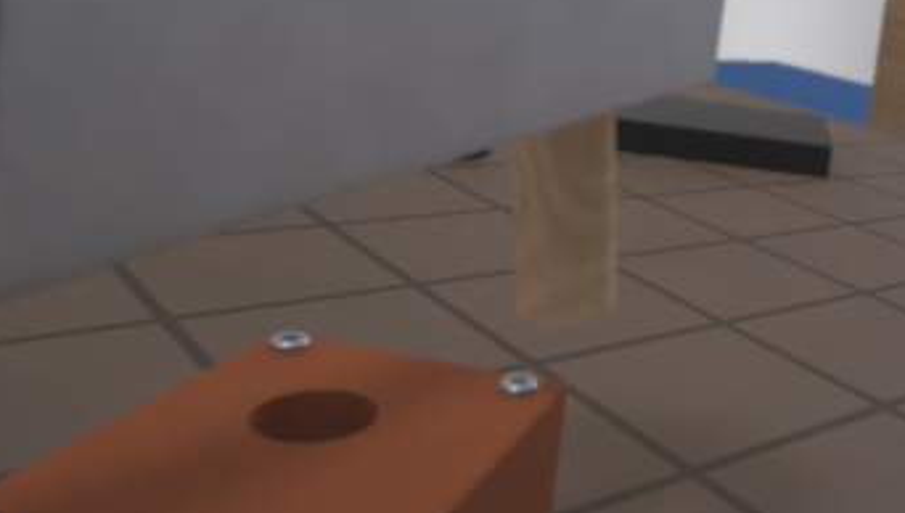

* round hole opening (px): (315, 415)
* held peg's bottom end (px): (565, 301)
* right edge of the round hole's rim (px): (378, 414)
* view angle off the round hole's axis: 65°
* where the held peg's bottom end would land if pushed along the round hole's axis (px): (553, 396)
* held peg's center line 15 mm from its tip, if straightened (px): (579, 199)

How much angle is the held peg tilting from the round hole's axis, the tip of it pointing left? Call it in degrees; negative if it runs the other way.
-8

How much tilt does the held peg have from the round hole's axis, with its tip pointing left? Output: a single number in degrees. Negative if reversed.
-8

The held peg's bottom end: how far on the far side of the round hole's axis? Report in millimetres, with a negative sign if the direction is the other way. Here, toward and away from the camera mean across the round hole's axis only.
5.7

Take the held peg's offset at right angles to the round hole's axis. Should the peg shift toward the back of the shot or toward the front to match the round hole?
Toward the front

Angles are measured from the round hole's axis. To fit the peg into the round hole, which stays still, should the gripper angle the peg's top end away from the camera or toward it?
Angle the top end 9 degrees away from the camera.
